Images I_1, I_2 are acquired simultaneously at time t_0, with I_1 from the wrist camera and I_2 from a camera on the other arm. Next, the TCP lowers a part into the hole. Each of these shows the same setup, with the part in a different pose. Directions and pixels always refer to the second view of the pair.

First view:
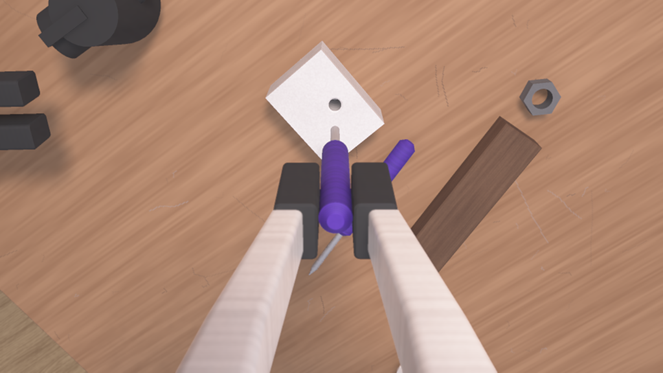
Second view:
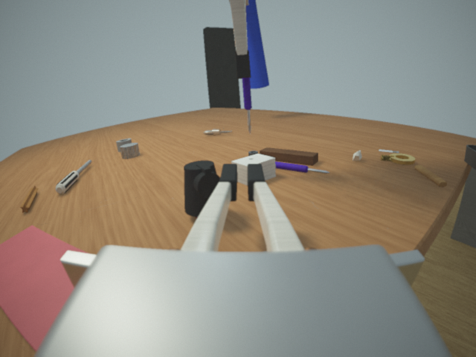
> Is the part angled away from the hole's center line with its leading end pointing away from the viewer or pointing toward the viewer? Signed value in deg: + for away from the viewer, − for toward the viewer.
0.0

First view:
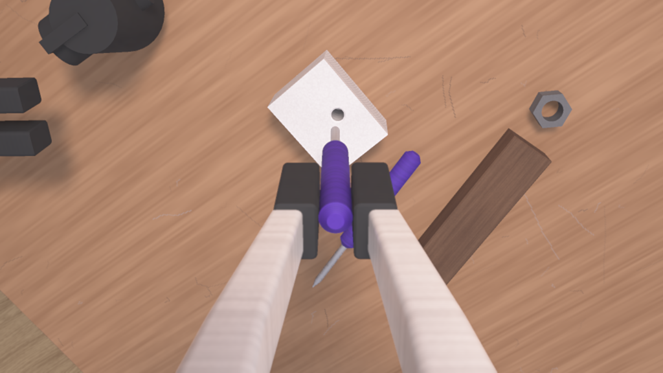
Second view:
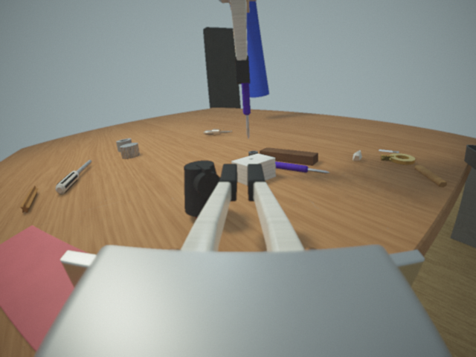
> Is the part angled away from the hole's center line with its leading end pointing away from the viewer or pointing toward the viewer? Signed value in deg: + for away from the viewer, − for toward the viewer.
-2.4
